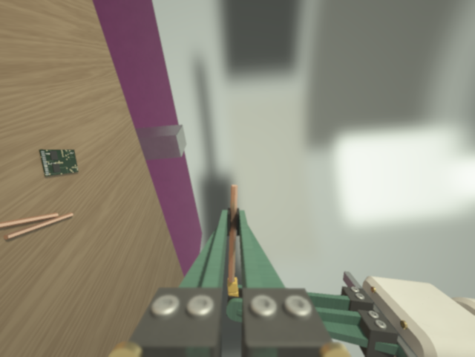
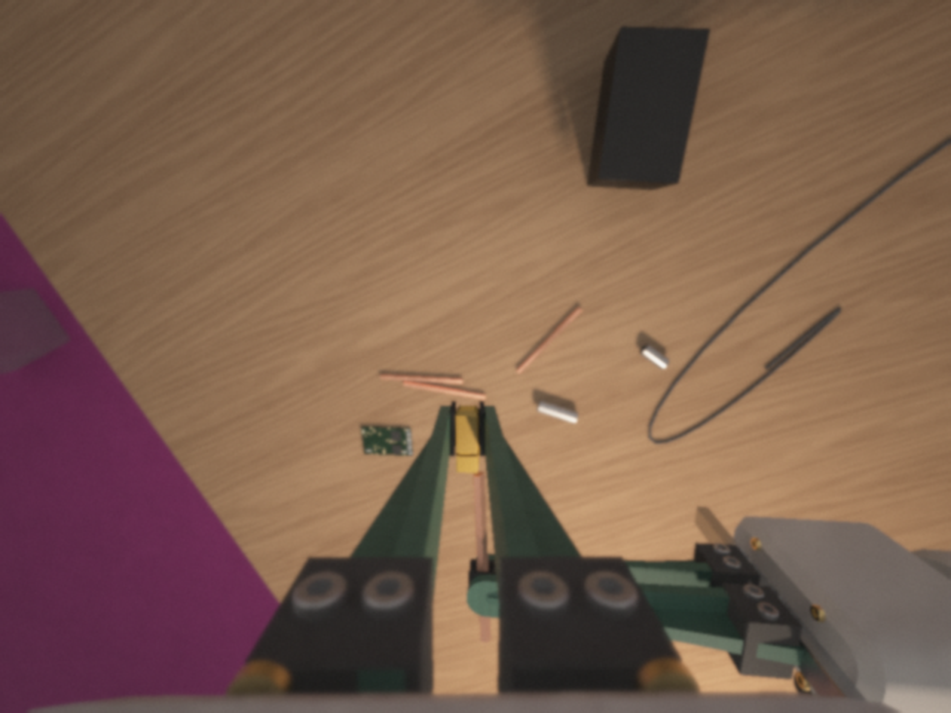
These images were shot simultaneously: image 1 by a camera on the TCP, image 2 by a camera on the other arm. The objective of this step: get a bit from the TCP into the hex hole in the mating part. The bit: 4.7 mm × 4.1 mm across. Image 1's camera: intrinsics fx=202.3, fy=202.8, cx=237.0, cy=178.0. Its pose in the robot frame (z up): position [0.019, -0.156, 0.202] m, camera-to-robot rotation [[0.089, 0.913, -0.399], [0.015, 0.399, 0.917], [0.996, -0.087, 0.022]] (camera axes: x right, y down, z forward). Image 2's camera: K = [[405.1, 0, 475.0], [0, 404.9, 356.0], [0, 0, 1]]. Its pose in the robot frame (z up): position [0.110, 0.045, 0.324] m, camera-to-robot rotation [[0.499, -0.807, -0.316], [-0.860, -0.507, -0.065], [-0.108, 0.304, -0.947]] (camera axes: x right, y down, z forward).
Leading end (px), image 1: [231, 280]
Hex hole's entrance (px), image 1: [232, 280]
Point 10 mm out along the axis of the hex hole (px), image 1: [231, 268]
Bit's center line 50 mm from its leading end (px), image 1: [233, 216]
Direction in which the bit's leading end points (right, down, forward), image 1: [-0.03, 0.99, 0.16]
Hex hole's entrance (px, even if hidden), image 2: [467, 467]
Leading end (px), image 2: [478, 473]
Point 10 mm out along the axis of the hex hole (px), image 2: [468, 490]
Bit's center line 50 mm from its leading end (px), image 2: [483, 590]
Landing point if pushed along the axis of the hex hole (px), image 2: [478, 467]
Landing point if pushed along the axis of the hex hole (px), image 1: [231, 284]

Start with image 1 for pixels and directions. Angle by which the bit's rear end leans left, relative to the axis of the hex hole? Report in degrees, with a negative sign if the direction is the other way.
-6.4

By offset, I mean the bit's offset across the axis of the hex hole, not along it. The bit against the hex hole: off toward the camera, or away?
toward the camera

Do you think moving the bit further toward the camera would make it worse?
Yes

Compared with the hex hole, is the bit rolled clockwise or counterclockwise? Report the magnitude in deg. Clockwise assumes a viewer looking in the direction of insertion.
Unclear from this view: probably between 8.0° clockwise and 31.0° counterclockwise. A closer look or another angle would help.

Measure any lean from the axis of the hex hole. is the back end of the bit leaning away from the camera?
no

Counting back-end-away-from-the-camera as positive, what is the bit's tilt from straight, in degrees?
-3.2 degrees
